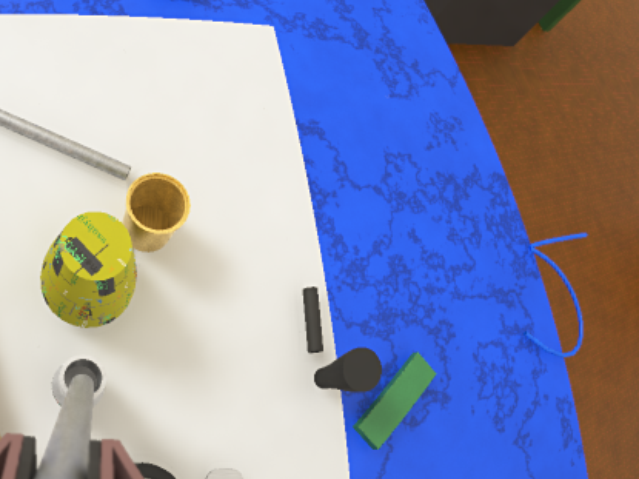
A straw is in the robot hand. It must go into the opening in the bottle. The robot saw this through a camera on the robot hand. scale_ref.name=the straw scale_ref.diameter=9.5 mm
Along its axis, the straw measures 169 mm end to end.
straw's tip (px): (82, 385)
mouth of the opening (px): (83, 377)
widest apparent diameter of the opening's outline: 38 px
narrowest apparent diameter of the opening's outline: 37 px
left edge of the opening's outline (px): (64, 376)
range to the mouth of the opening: 23.2 cm

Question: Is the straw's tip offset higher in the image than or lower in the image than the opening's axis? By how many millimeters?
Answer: lower, 4 mm

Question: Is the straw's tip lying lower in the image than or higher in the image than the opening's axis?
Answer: lower

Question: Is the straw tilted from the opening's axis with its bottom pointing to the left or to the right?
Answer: right

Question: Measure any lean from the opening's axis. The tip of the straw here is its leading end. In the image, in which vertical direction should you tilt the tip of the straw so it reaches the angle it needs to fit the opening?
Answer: Down
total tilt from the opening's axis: 12.5 degrees
